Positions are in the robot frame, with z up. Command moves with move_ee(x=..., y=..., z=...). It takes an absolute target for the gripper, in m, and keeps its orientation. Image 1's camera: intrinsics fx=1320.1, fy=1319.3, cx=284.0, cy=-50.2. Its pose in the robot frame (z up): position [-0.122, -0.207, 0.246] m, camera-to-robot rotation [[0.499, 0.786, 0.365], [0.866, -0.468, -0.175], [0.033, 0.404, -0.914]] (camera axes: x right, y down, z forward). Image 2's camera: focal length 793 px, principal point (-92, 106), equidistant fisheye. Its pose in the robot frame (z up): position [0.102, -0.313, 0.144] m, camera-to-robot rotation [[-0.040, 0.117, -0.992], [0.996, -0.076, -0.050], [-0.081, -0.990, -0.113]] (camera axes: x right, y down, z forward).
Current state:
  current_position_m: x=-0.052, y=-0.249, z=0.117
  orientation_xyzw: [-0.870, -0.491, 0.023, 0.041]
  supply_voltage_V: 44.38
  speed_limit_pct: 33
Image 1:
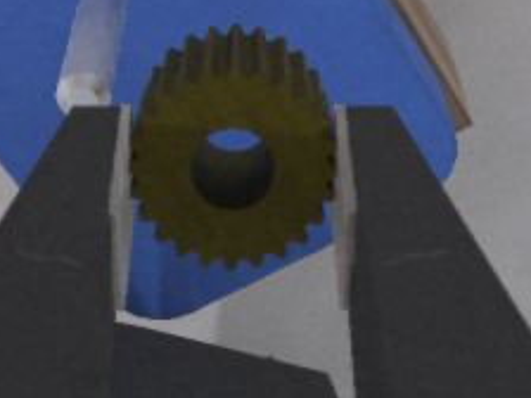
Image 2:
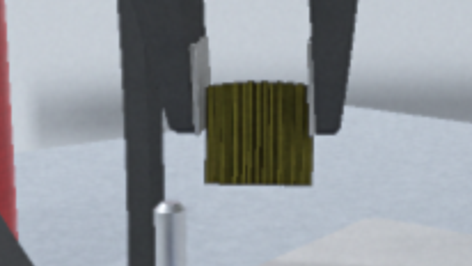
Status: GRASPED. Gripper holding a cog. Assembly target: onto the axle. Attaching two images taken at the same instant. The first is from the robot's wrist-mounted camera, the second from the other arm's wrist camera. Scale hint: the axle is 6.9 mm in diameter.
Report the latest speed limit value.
33%
